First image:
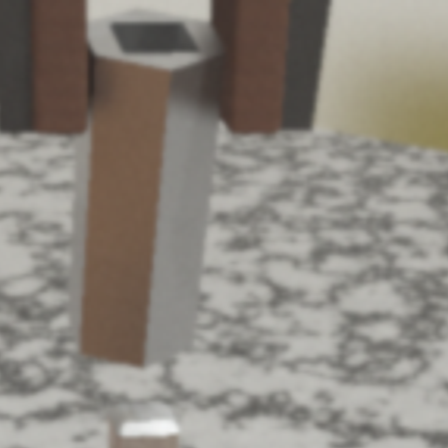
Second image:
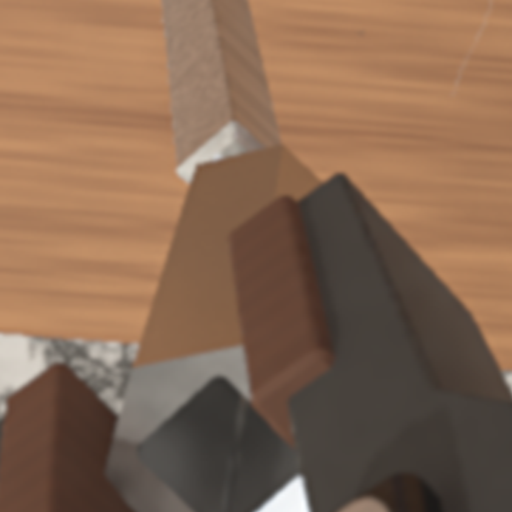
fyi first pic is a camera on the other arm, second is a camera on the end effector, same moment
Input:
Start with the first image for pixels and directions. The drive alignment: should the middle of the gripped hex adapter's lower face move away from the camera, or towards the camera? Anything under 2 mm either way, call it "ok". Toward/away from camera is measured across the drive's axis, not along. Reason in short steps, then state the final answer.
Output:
The first image: leading end at [129, 333], drive at [144, 413]
The second image: leading end at [261, 226], drive at [233, 177]
Let g be the gap along the axis, d the offset away from the first image's camera, and s the offset to the right in the first image
s ≈ -2.4 mm
In the first image it looks 11.5 mm out along the axis: 0.92 g + 0.4 d = 11.5
In the second image it looks 5.4 mm out along the axis: 0.51 g + 0.78 d + 0.36 s = 5.4
Solving: g = 12.6 mm, d = -0.2 mm
So: ok
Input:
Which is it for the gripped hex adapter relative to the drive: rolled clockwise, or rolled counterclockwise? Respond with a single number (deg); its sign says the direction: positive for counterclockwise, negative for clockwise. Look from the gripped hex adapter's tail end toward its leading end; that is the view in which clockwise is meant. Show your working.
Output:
Across its leading end, its midline runs from [73, 336] to [185, 329]
Matched to the drive, that would run from [72, 335] to [186, 331]
So it's rolled about 3° counterclockwise
So: 3
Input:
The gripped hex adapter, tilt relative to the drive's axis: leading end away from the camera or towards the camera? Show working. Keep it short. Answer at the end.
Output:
If it were straight, the gripped hex adapter would be seen about 70° from end-on
It's seen about 56° from end-on
Its tail end leans 70 - 56 = 14° towards the camera, so its leading end points away from the camera
So: away
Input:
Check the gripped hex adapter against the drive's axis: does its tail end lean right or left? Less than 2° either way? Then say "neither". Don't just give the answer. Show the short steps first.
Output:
Leading end at [129, 333]
30 mm back along its center line: [145, 143]
If it were straight, that would be at [133, 124]
The difference has a component of 11.7 px right
At about 7.53 px/mm, that's 11.7 / 7.53 = 1.6 mm
Its tail end leans asin(1.6 / 30) = 3° that way, so its leading end points left
So: right
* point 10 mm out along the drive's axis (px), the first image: [145, 350]
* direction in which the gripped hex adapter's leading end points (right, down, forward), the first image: [-0.07, 0.77, 0.64]
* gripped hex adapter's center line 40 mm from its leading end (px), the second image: [227, 426]
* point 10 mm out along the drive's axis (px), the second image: [241, 225]
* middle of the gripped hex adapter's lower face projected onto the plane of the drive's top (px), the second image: [249, 164]
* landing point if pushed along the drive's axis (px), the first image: [128, 413]
